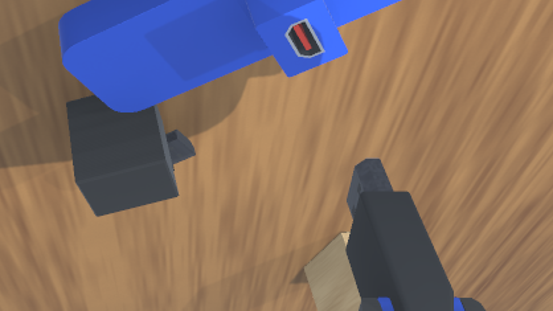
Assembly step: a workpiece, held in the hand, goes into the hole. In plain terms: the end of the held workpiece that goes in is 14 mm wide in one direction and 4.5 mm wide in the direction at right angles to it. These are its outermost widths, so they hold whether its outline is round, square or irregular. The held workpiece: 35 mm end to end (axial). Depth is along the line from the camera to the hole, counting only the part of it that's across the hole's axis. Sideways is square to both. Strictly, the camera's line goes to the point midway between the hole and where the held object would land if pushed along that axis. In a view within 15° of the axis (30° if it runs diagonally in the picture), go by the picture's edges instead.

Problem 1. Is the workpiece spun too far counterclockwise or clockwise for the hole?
Clockwise
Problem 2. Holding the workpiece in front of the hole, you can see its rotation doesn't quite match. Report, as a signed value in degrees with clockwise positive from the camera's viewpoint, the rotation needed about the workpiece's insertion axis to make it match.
-29 degrees
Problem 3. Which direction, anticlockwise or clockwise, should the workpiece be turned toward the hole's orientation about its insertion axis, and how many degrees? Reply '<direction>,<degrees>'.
anticlockwise,29
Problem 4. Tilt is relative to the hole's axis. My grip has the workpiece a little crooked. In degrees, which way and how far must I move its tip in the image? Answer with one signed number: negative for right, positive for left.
2°
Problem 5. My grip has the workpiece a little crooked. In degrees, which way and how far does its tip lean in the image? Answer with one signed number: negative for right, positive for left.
-2°
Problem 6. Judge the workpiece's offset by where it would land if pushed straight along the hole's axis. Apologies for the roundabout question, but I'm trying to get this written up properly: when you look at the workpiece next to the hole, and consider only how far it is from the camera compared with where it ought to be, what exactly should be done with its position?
Move it closer to the camera
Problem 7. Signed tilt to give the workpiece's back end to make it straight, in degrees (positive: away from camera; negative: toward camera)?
+17°
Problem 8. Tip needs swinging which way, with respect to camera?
Toward the camera.
